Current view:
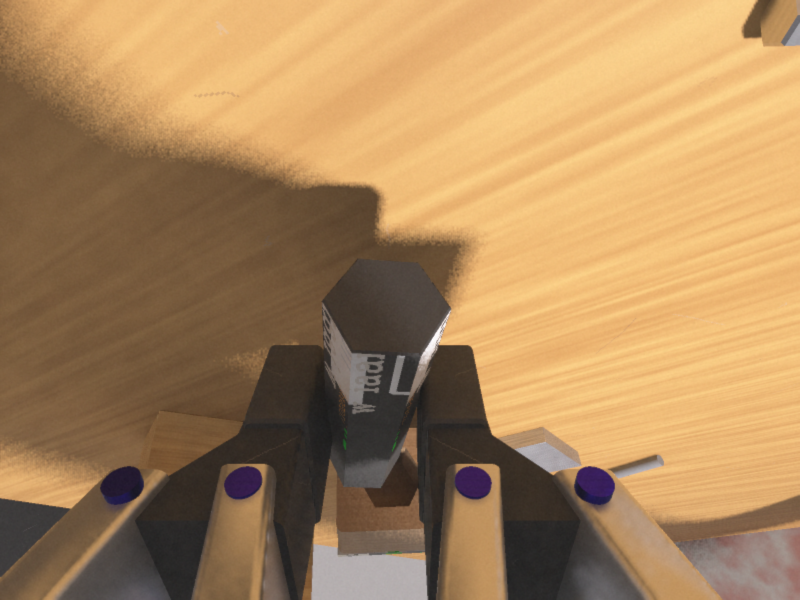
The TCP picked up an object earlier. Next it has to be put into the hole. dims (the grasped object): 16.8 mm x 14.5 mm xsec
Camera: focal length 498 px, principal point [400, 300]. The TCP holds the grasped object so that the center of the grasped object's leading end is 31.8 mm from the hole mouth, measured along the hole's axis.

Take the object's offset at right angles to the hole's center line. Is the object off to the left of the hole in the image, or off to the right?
It's off to the left.

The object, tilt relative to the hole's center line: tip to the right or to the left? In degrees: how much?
1° left

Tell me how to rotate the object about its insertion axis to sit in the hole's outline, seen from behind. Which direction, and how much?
Counterclockwise, 3 degrees

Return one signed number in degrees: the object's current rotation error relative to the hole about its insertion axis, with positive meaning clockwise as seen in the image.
3

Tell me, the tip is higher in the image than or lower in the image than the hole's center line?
Lower

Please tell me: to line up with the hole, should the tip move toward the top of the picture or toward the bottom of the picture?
Up

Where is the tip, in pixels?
[363, 455]

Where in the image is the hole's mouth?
[391, 476]

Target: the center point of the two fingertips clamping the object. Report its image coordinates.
[373, 396]

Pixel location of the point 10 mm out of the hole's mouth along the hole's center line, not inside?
[393, 466]

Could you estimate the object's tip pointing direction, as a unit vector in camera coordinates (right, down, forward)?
[-0.11, 0.56, 0.82]

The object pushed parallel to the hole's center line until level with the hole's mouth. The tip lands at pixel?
[360, 488]

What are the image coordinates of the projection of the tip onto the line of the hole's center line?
[400, 441]
